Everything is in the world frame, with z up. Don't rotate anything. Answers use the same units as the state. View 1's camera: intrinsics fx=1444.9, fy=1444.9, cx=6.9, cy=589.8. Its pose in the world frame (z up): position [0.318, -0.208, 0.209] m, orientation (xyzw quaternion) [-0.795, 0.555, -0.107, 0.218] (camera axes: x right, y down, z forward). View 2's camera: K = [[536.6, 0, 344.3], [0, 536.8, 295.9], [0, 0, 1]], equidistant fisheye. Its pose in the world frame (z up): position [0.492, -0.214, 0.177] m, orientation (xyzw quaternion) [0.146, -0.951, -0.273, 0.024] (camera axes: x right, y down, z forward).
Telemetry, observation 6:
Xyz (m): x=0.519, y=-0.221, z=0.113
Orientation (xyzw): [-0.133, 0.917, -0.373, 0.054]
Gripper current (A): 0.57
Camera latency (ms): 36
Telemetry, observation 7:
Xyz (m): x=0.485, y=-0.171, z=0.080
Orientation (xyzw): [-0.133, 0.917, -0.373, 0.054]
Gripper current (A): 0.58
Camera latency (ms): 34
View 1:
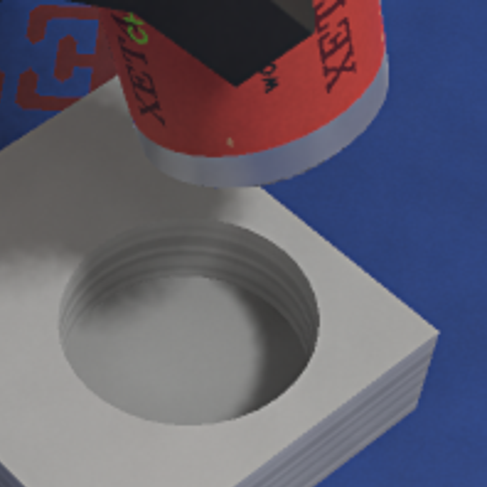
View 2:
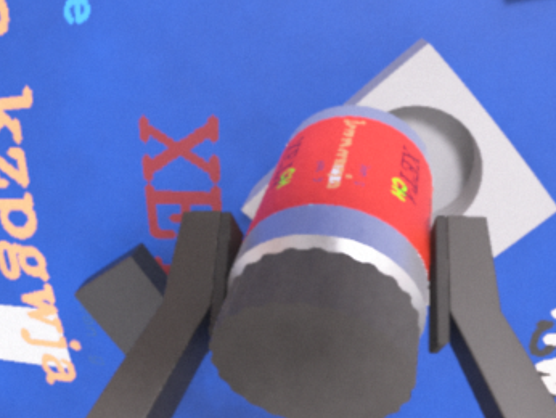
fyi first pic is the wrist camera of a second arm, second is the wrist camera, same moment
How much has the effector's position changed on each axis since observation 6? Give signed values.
x=-0.034, y=0.050, z=-0.033
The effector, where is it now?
x=0.485, y=-0.171, z=0.080
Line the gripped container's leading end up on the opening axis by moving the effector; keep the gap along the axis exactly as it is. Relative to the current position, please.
x=-0.019, y=0.004, z=0.000
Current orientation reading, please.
[-0.133, 0.917, -0.373, 0.054]
